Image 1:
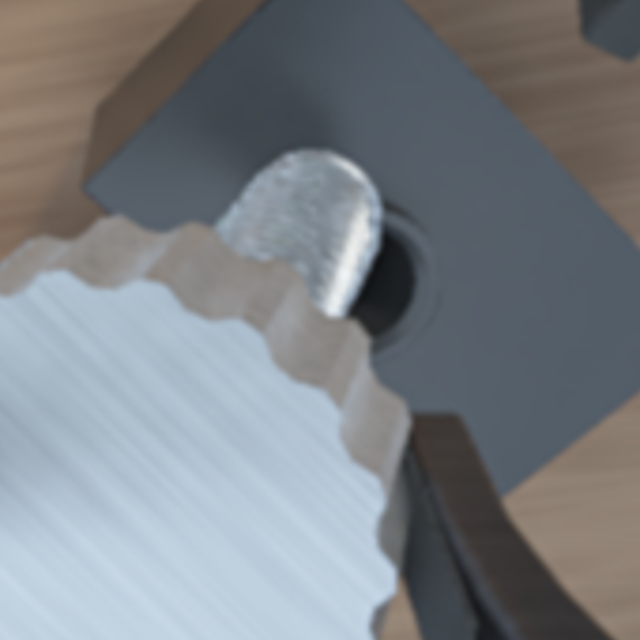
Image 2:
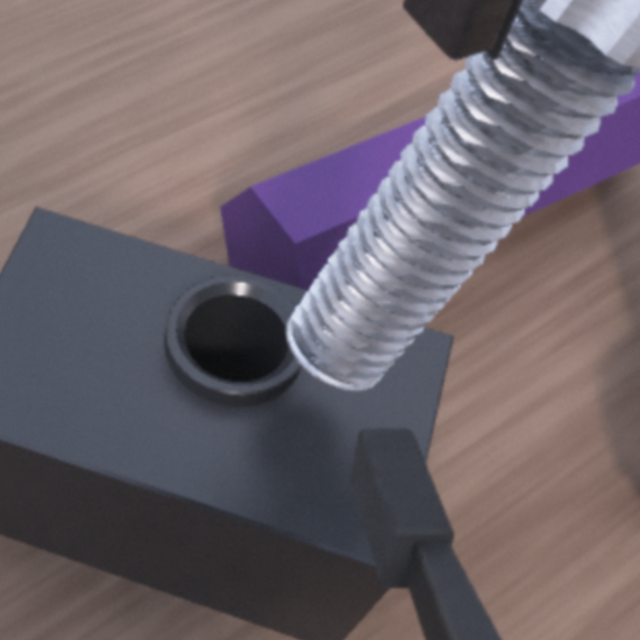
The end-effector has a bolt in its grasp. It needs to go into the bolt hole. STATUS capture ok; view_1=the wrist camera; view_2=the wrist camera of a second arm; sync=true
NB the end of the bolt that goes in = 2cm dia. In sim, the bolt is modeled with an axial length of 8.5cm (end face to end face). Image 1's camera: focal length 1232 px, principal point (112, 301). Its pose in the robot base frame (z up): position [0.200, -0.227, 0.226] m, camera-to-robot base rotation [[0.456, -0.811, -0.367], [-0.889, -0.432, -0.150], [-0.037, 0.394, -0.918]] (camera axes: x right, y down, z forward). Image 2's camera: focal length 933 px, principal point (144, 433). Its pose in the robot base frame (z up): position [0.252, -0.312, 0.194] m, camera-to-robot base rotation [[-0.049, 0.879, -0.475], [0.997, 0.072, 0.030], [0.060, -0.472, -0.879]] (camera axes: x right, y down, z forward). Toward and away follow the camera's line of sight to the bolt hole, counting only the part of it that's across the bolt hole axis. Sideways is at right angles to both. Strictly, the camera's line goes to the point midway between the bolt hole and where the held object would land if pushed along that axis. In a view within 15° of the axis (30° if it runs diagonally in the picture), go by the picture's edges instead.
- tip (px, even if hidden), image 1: (315, 214)
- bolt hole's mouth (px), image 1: (353, 289)
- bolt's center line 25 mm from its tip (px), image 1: (274, 277)
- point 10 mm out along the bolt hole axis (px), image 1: (362, 314)
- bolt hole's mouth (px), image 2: (237, 332)
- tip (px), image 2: (333, 349)
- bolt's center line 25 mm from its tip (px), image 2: (410, 250)
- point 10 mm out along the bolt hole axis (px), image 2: (245, 301)
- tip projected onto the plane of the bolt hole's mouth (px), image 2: (317, 386)
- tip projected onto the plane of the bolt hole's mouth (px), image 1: (305, 187)
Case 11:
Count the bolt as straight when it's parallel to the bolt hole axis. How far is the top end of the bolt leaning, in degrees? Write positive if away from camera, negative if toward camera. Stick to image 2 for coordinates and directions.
+13°
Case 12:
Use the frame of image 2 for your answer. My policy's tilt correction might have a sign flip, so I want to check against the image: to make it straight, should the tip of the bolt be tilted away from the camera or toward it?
The tip should be tilted away from the camera.
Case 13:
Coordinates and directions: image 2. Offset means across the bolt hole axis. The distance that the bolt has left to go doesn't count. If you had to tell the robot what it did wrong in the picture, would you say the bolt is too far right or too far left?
I'd say it's too far right.
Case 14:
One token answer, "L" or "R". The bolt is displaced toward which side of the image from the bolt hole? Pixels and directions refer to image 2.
R
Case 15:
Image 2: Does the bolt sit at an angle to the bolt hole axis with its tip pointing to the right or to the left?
left
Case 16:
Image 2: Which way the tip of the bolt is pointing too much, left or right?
It points too much to the left.
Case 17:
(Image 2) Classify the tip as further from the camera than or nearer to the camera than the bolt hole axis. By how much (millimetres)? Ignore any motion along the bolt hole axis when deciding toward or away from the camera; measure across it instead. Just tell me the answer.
6.3 mm nearer
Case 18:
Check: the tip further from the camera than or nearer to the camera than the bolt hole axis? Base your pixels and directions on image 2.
nearer
